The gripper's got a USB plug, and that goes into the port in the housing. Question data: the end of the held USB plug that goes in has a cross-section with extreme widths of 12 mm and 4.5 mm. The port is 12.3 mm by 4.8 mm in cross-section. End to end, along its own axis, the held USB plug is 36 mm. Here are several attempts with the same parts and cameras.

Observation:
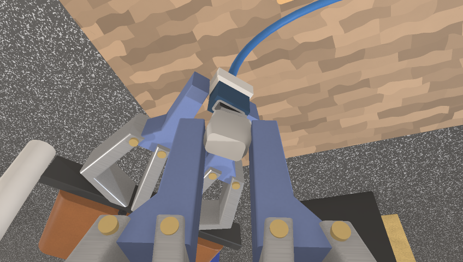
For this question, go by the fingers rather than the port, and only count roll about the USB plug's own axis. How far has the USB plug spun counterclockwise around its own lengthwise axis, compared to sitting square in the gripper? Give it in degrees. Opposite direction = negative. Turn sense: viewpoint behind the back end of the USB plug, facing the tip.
-16.1
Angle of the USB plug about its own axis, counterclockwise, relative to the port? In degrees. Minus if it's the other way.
15.1
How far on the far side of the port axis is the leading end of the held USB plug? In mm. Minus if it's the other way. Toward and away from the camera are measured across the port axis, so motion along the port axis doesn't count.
0.9
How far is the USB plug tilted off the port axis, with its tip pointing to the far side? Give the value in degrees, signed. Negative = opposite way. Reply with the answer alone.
19.0

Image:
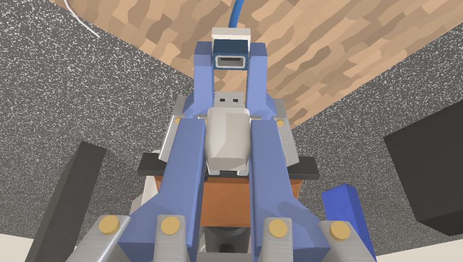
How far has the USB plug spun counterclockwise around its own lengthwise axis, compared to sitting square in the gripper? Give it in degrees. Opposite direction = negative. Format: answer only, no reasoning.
0.0
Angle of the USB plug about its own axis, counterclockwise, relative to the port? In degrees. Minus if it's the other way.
0.0
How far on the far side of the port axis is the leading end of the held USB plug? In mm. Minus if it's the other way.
0.0
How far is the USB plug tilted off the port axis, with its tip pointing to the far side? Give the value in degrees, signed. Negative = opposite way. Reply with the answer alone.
0.0

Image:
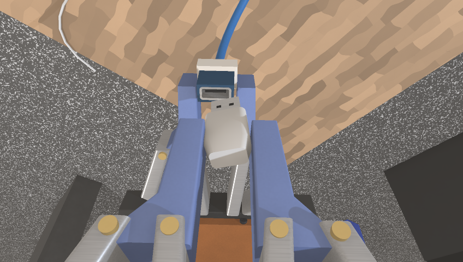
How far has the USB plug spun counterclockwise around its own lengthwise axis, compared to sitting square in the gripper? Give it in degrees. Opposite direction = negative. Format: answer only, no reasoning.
12.0
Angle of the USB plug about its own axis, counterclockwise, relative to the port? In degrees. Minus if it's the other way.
11.9
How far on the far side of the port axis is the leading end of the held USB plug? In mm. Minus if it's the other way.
-0.7
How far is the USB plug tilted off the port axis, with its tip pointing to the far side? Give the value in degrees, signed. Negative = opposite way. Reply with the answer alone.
4.3

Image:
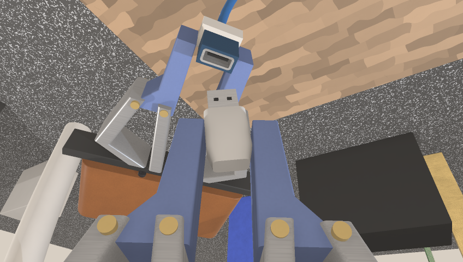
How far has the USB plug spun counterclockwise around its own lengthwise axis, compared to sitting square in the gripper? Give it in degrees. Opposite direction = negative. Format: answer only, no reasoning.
-0.2
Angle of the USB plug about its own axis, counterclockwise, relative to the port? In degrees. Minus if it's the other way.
20.8
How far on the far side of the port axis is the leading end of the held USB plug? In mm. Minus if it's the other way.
6.2
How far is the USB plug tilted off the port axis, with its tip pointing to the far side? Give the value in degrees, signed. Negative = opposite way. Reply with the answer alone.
-3.0

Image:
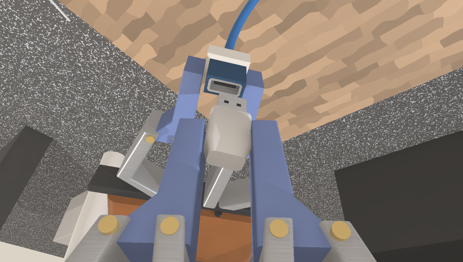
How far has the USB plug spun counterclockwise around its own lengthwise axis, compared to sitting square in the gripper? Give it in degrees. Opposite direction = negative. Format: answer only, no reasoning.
-14.4
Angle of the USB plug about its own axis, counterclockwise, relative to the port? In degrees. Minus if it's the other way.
-1.8
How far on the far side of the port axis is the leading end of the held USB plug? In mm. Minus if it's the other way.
3.8
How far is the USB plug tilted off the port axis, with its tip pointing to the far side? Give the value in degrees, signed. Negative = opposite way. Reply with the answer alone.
3.5

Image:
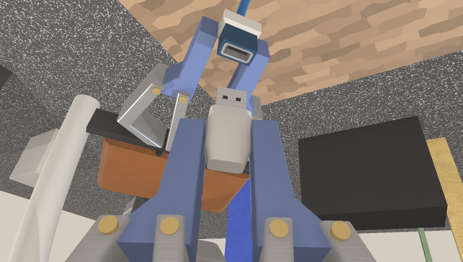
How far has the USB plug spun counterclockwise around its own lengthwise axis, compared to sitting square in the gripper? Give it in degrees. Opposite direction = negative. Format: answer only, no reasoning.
-9.9
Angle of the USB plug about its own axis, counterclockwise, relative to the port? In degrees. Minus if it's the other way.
12.0
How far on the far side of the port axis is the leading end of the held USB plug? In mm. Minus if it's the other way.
1.5
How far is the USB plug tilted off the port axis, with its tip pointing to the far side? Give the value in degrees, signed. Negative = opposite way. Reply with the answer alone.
0.0

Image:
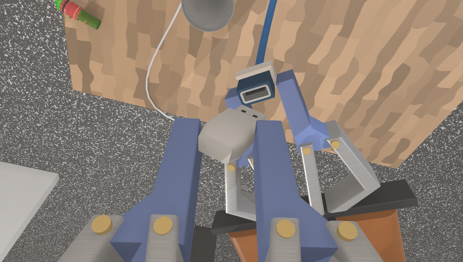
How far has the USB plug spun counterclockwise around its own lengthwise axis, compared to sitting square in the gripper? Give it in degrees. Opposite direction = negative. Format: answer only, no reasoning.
-14.0
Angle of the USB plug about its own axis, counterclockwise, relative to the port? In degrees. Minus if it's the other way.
-34.6
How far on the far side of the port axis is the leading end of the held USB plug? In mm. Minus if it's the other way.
0.0
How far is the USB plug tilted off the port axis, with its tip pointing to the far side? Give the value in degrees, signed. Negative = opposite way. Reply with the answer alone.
9.3

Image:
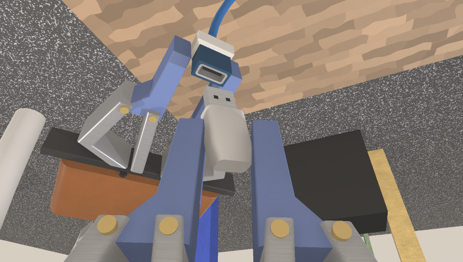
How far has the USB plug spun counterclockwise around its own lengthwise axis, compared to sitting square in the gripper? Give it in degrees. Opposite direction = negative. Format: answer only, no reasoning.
-25.0
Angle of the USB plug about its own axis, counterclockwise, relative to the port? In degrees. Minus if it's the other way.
4.1
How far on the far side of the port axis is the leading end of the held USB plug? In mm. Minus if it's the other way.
-4.6
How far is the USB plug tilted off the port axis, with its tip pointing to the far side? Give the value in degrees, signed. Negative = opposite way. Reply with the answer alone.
-3.5
